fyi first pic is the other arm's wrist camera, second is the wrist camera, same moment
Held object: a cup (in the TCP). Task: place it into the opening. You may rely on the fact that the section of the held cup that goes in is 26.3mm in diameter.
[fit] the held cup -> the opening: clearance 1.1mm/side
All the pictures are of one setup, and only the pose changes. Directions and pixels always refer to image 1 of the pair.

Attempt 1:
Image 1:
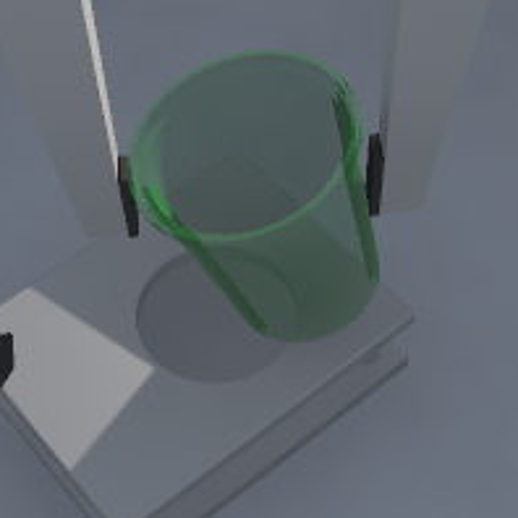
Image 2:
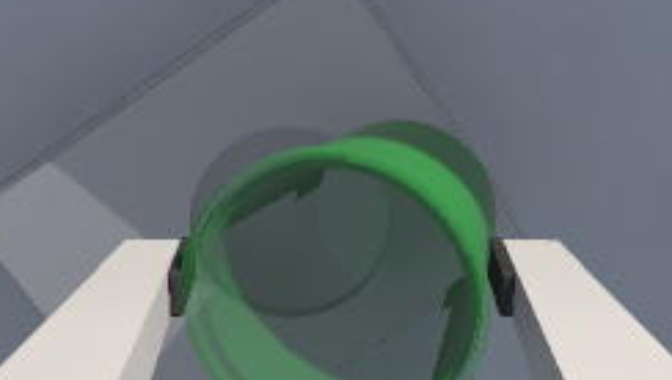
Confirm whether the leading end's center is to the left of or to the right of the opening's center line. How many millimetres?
Right, 15.7 mm
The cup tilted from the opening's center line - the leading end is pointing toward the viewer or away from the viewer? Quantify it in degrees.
Away, 1°
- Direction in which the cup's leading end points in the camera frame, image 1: [0.26, 0.47, 0.84]
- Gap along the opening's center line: 4.3 mm

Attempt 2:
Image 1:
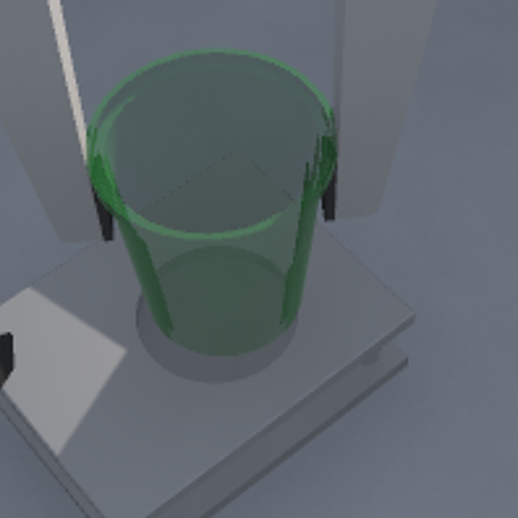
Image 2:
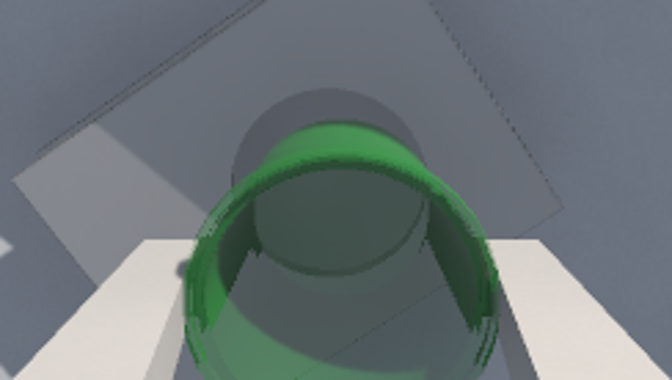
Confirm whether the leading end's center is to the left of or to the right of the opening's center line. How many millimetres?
Right, 1.7 mm
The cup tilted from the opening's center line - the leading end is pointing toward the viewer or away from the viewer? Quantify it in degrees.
0°
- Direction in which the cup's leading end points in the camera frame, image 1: [0.01, 0.51, 0.86]
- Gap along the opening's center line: 9.1 mm

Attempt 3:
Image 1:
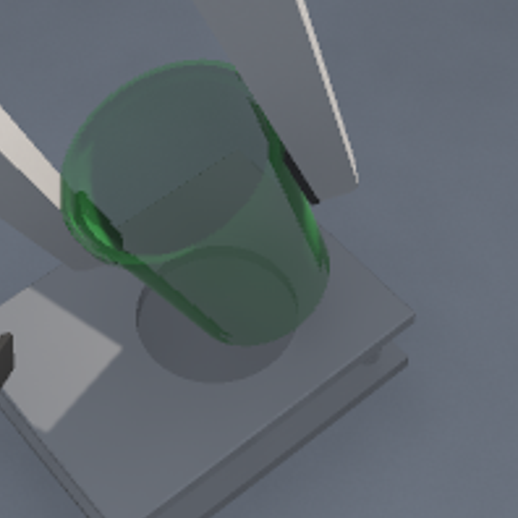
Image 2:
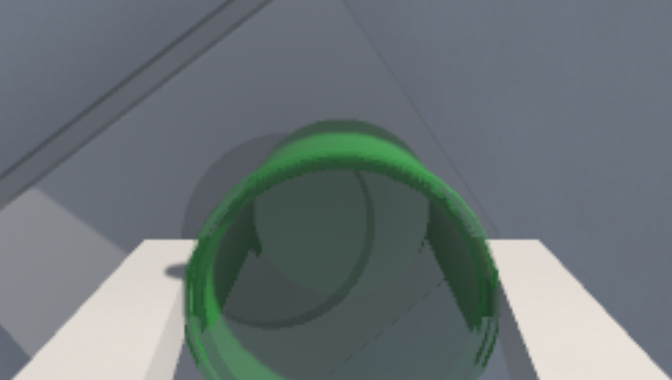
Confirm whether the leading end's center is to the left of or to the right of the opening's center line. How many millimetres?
Right, 7.5 mm
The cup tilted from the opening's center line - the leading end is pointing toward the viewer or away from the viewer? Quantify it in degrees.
Away, 3°
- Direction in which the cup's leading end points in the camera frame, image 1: [0.33, 0.41, 0.85]
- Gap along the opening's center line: 4.5 mm

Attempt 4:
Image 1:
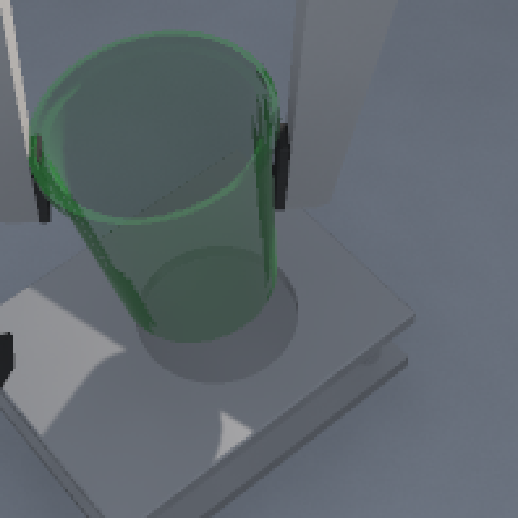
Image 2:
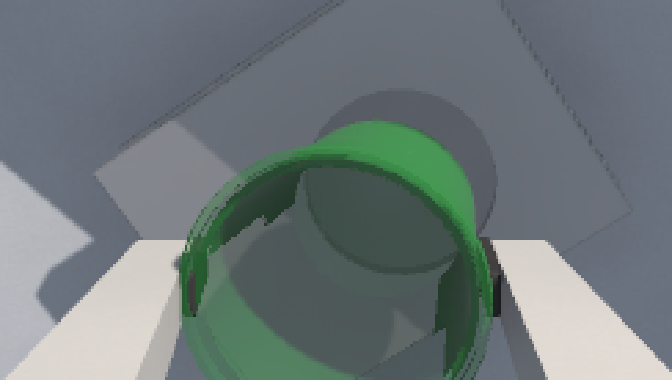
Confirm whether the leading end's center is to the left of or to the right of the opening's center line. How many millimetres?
Left, 2.4 mm
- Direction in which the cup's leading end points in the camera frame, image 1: [0.11, 0.50, 0.86]
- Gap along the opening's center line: 13.0 mm

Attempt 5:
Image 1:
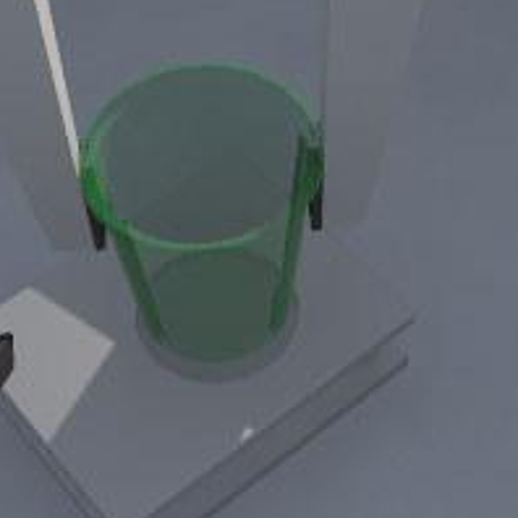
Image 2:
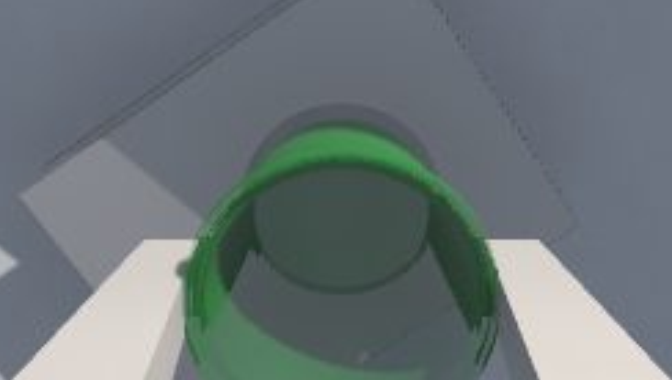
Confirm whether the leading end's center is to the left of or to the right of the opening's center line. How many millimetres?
0.0 mm
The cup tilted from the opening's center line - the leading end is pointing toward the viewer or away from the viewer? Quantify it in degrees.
0°
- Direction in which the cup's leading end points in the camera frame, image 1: [0.01, 0.51, 0.86]
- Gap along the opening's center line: 5.1 mm
